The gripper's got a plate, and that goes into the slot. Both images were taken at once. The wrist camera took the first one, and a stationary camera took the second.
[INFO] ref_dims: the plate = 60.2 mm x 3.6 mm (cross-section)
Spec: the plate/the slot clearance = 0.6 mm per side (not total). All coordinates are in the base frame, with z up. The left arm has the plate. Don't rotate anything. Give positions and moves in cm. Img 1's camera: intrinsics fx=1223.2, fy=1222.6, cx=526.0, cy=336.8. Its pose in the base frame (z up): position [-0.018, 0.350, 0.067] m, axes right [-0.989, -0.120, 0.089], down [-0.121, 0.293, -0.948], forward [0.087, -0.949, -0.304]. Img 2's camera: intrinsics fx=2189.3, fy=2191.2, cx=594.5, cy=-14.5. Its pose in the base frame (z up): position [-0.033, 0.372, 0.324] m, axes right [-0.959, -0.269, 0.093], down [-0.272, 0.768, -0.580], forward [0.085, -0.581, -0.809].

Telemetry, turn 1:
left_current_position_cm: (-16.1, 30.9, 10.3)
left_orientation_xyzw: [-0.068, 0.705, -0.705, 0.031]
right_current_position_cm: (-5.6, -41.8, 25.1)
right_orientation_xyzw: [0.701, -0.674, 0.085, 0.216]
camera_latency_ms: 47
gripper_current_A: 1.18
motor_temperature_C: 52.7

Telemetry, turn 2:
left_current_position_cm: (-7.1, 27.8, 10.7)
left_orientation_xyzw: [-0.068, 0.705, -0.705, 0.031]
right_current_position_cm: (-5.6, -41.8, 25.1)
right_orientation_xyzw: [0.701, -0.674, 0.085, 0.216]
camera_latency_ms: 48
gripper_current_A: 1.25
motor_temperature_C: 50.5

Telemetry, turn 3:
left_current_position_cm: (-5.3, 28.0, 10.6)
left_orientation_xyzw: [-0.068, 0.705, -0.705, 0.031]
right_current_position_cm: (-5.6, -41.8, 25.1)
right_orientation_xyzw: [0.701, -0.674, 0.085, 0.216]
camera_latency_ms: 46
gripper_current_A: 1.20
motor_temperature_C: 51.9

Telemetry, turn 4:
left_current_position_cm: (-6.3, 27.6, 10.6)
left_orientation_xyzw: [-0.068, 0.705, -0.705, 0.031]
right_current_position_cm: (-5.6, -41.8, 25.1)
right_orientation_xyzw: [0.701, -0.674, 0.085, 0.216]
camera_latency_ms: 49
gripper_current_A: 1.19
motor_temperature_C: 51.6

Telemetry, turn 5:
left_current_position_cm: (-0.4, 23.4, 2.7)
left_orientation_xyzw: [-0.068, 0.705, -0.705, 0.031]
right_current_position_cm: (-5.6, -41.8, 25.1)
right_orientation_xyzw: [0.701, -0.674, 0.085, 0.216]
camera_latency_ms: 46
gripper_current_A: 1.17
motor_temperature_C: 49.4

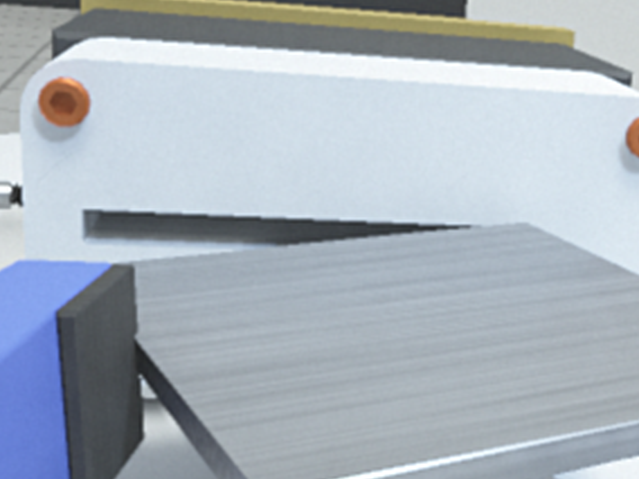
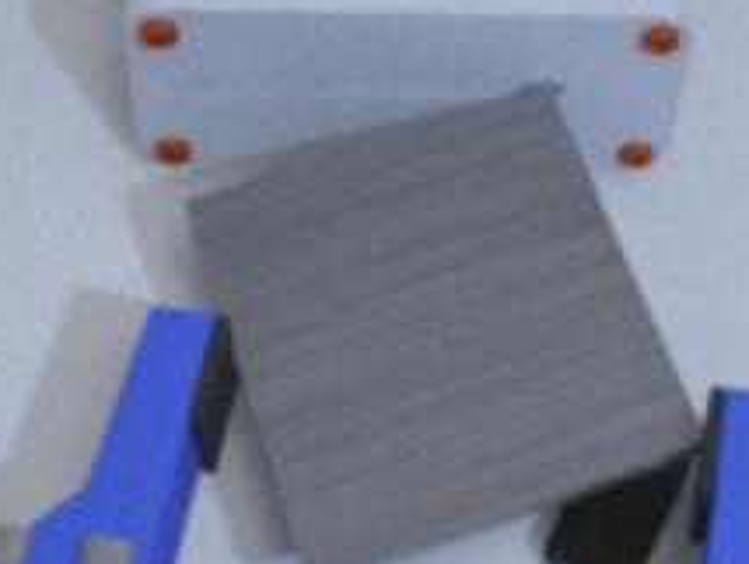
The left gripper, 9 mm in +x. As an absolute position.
(0.5, 23.4, 2.7)
